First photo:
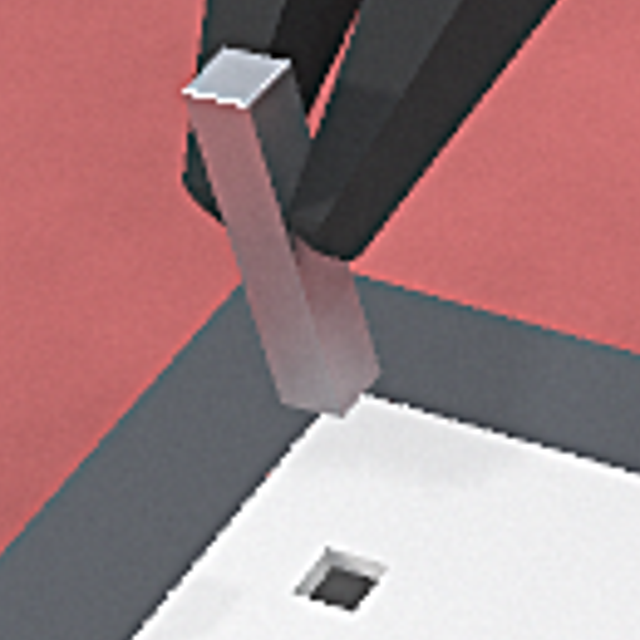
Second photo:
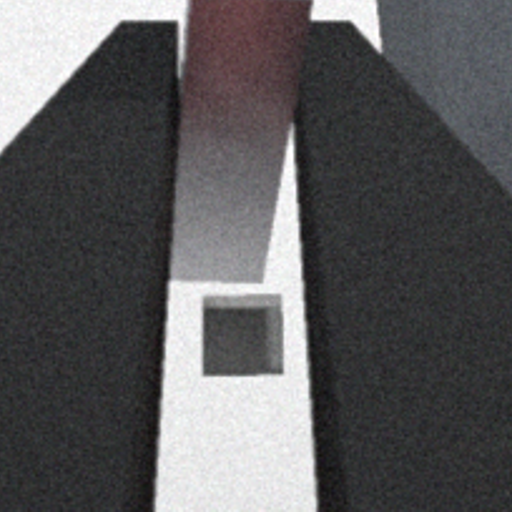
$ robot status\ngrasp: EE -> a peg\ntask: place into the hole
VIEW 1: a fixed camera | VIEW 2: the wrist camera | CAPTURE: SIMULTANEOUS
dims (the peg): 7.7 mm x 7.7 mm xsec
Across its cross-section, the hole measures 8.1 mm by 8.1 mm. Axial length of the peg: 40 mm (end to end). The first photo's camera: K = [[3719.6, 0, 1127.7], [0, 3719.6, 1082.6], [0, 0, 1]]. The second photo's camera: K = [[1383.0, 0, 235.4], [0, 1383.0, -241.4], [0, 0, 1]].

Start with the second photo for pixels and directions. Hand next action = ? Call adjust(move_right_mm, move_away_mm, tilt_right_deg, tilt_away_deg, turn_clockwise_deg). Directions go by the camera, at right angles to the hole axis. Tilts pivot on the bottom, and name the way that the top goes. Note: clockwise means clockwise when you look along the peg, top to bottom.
adjust(2.4, 3.0, -4, 0, -1)
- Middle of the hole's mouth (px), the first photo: x=340, y=579
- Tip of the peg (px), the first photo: x=331, y=389
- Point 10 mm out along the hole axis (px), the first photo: x=324, y=513
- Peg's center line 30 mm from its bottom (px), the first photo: x=260, y=156
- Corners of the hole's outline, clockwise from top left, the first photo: x=328, y=547, x=390, y=566, x=353, y=612, x=290, y=593
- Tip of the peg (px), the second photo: x=216, y=239
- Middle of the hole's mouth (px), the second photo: x=242, y=334
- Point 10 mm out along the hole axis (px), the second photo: x=243, y=289
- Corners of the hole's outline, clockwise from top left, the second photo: x=201, y=294, x=282, y=293, x=285, y=375, x=201, y=376
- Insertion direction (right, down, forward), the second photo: [0.00, 0.72, 0.70]
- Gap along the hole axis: 26 mm
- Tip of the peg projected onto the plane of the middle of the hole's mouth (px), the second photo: x=218, y=365
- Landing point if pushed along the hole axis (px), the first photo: x=373, y=568
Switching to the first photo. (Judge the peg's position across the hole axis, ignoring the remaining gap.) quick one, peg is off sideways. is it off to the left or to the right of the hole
to the right
